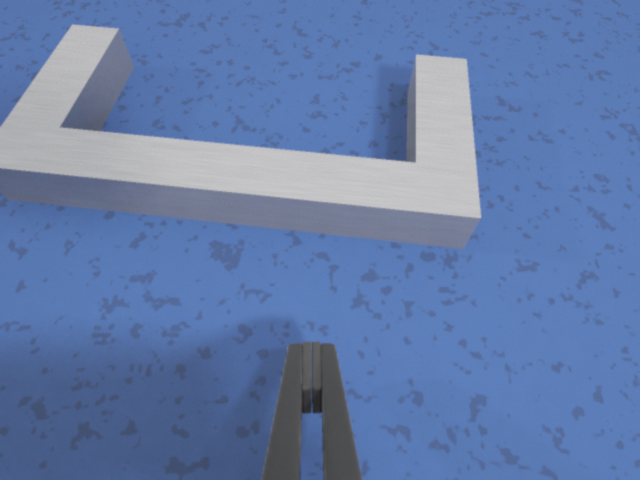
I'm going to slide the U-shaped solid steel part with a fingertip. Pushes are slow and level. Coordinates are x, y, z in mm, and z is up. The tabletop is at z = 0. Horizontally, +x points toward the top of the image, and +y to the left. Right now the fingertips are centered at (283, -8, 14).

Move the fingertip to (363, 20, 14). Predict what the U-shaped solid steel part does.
It slides along with almost no turn.

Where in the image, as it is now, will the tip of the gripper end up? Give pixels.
(237, 140)

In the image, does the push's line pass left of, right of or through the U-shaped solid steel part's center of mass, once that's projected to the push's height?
Through it

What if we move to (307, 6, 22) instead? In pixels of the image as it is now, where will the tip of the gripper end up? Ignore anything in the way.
(263, 260)
